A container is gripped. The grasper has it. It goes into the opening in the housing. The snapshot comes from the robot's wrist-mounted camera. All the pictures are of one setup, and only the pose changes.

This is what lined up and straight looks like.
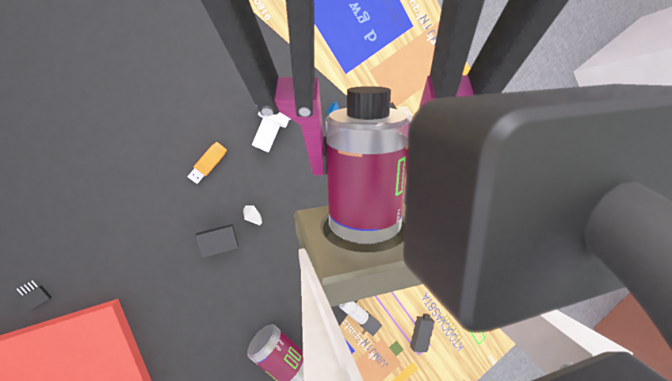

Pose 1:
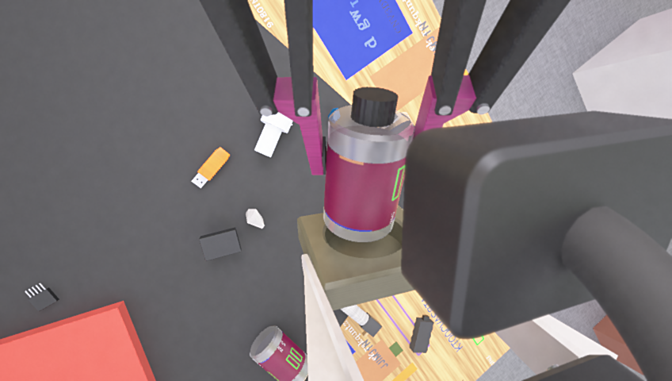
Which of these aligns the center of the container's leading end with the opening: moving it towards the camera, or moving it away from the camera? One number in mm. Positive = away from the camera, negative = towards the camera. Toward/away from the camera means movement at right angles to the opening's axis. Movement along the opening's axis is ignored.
-0.7
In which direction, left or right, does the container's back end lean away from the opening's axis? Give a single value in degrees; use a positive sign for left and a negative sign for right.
-5.4
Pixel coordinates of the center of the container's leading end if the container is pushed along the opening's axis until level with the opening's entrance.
(357, 230)
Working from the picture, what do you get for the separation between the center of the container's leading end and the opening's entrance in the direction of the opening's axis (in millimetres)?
7.3 mm

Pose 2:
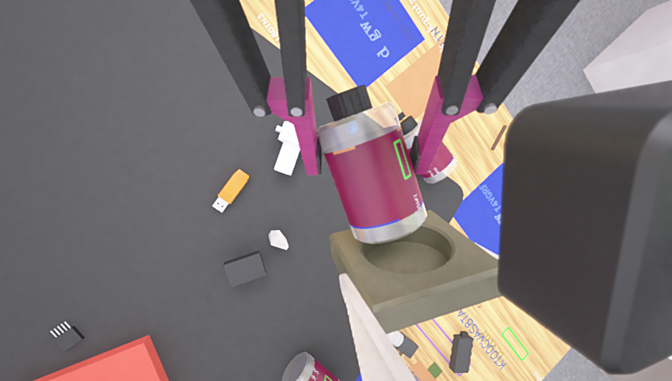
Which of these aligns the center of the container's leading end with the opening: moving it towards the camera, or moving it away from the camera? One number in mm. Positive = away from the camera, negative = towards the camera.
-3.0
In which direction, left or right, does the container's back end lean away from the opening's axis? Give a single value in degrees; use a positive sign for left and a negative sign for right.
15.4
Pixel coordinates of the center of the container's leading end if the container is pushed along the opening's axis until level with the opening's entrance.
(390, 240)
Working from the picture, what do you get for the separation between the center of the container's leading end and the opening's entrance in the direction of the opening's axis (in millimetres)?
9.7 mm

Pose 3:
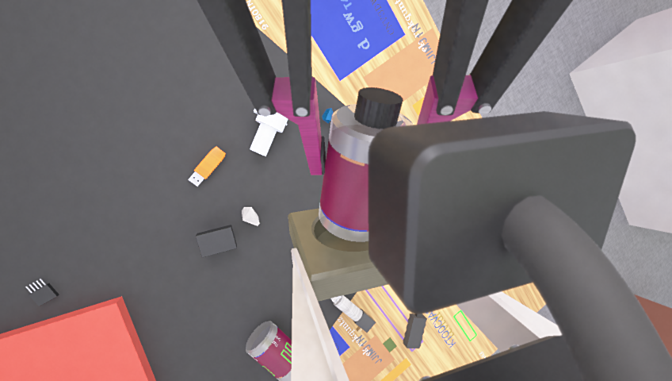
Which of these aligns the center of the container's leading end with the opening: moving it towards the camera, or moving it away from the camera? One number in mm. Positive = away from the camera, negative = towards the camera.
6.4
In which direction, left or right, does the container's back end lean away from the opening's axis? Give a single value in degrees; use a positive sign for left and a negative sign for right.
-9.3
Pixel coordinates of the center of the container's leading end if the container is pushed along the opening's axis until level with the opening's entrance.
(352, 231)
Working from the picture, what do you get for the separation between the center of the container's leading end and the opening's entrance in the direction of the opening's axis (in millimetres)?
9.6 mm

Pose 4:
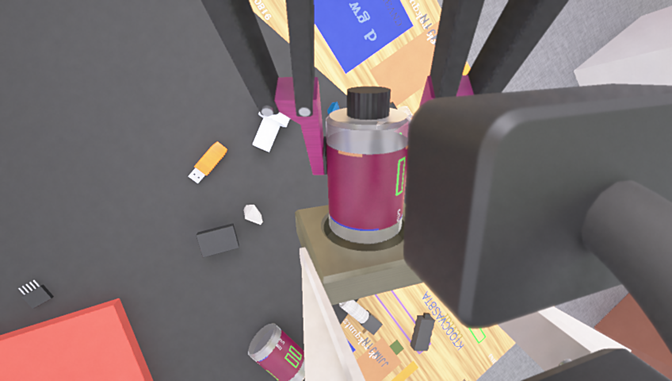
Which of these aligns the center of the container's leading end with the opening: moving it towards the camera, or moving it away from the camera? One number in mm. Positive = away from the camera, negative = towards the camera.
1.0
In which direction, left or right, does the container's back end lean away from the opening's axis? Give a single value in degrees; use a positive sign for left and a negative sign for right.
0.1
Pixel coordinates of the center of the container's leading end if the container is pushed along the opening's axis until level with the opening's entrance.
(364, 224)
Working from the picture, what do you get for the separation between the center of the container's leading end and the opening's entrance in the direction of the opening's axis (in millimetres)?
0.2 mm

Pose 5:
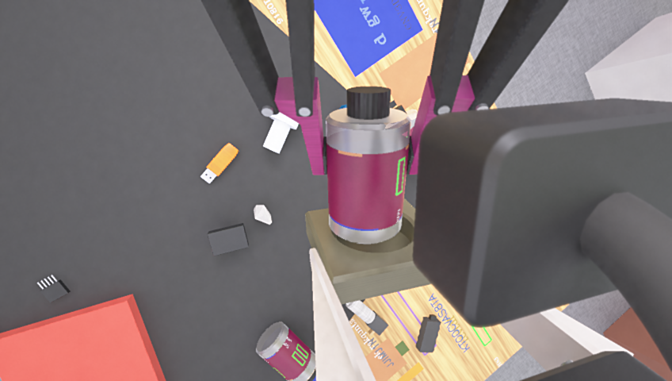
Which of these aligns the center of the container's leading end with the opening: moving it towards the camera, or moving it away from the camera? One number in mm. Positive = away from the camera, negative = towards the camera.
5.2
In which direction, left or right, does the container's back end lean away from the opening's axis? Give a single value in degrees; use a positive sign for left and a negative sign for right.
0.0
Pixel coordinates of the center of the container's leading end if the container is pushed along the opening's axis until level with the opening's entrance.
(364, 230)
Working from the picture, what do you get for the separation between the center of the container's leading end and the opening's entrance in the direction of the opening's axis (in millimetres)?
4.0 mm

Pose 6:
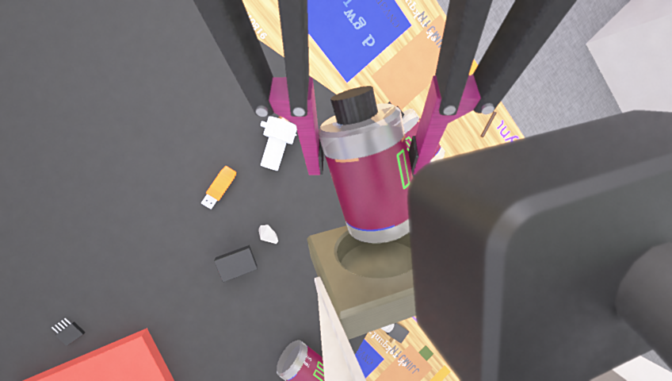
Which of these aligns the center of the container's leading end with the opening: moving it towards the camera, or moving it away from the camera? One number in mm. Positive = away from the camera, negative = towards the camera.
-10.4
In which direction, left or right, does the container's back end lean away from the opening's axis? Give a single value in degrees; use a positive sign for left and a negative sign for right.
8.3
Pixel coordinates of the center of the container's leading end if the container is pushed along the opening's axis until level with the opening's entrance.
(384, 235)
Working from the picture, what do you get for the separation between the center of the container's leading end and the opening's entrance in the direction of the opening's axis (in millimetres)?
9.2 mm

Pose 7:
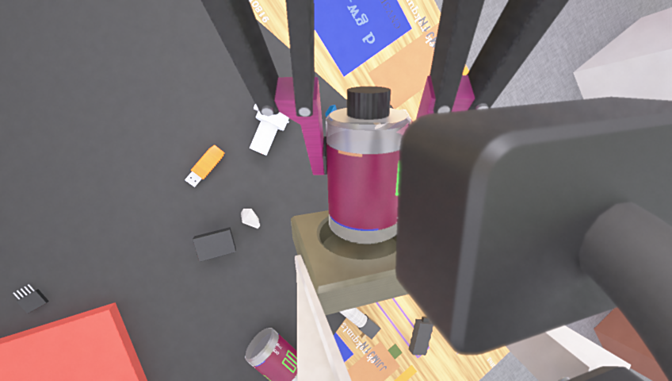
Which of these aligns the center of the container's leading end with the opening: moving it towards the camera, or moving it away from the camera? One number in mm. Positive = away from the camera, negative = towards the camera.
-3.0
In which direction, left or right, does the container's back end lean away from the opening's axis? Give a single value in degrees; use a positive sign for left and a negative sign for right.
0.0
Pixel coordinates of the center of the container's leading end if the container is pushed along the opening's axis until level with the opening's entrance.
(364, 228)
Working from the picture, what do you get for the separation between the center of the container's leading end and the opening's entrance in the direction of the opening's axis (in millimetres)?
2.6 mm
